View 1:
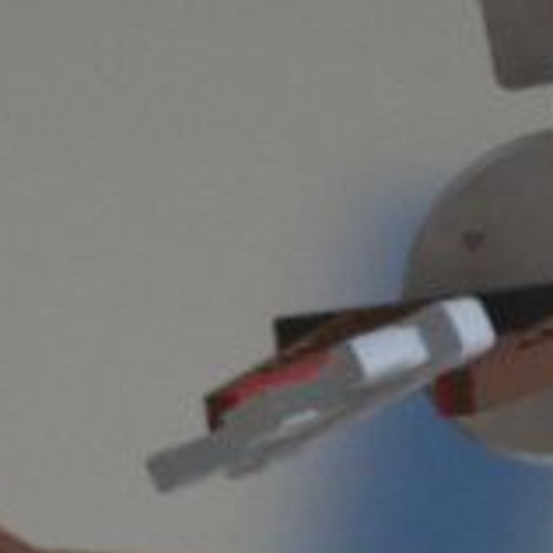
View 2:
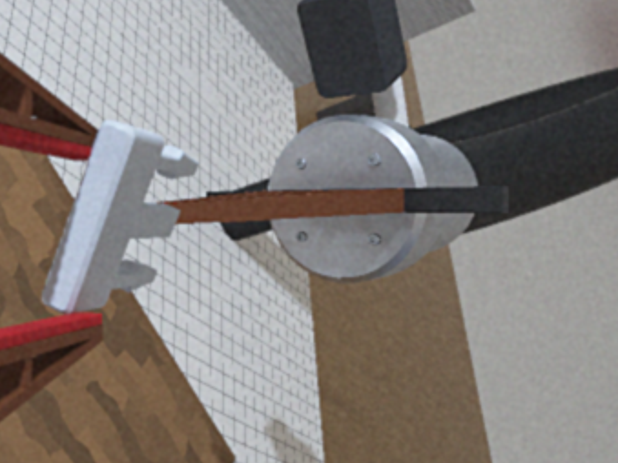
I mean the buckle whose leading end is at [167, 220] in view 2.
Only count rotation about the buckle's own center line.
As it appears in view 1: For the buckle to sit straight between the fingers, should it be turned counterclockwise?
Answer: No
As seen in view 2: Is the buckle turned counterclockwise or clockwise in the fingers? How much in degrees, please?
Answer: Clockwise, 23°
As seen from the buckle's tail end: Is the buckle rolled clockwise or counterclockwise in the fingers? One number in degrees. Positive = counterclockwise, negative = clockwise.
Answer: -23
